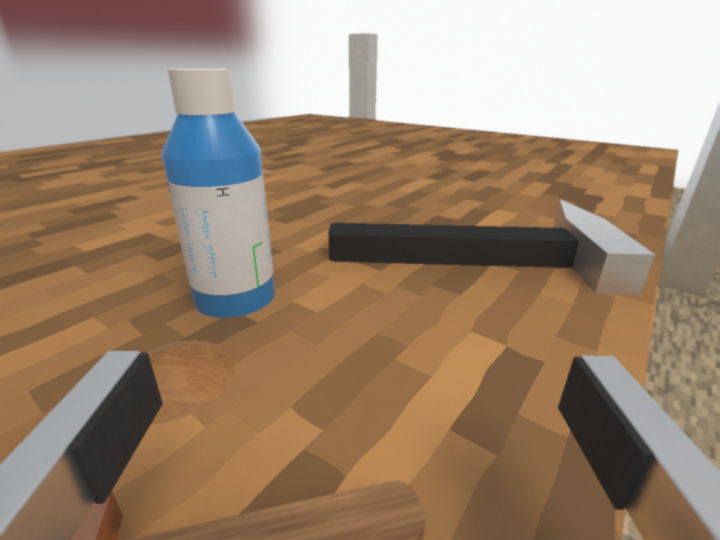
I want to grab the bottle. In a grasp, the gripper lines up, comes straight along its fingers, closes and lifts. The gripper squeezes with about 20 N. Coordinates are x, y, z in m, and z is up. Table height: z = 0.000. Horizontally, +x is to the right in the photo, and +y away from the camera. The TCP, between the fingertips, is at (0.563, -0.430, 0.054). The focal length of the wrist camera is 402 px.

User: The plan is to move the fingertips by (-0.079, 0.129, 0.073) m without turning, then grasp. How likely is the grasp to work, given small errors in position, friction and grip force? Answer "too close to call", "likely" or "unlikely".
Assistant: likely

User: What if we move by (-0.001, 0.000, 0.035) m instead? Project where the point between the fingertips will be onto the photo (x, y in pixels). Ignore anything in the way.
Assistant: (357, 262)

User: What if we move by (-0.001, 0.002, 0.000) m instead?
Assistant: (358, 373)

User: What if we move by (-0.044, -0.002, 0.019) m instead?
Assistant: (177, 324)

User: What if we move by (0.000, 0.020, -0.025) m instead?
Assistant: (359, 395)
